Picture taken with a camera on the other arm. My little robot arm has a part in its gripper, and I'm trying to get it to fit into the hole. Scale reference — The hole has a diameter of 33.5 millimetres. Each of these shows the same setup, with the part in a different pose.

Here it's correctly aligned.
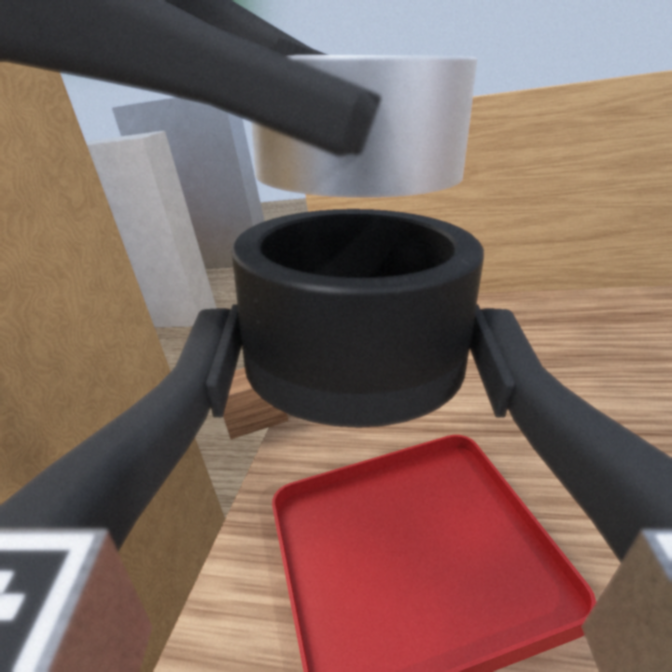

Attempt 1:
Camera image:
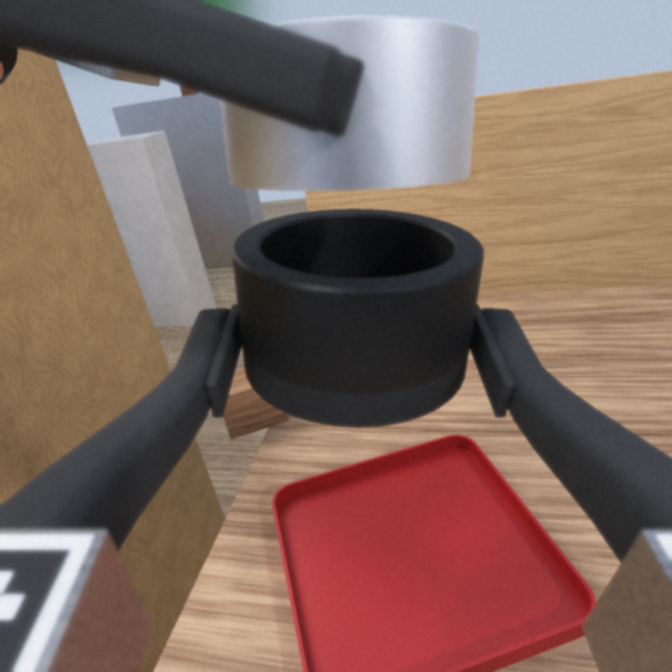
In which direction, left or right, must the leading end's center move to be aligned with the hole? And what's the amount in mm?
1.5 mm right
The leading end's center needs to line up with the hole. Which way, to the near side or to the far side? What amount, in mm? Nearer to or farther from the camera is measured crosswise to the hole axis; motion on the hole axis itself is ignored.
10.9 mm to the far side
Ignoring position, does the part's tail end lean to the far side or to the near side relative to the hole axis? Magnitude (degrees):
7 degrees to the far side
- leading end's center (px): (348, 177)
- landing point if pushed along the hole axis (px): (347, 262)
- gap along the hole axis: 12.7 mm

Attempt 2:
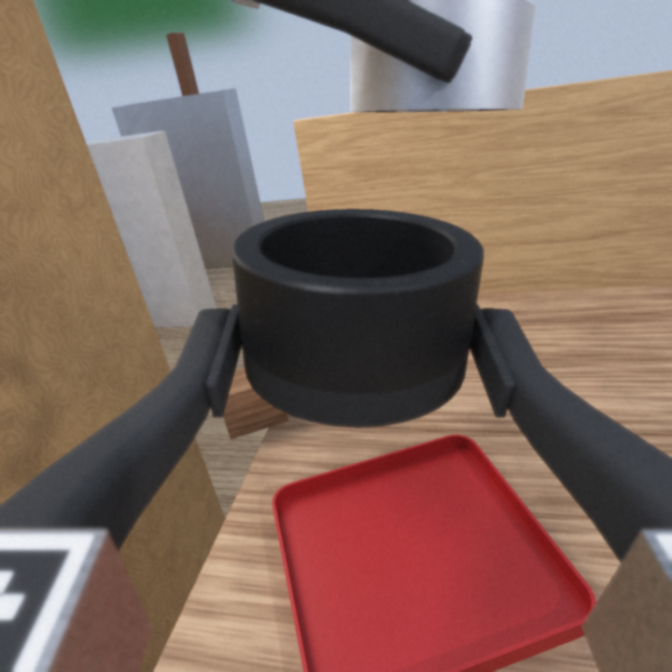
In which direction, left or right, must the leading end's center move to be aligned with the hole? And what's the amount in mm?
12.7 mm left
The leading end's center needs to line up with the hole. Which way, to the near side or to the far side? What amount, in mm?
26.0 mm to the near side
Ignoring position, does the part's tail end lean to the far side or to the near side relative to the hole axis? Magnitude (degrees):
5 degrees to the far side
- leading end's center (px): (433, 110)
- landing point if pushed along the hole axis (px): (425, 204)
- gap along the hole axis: 18.6 mm
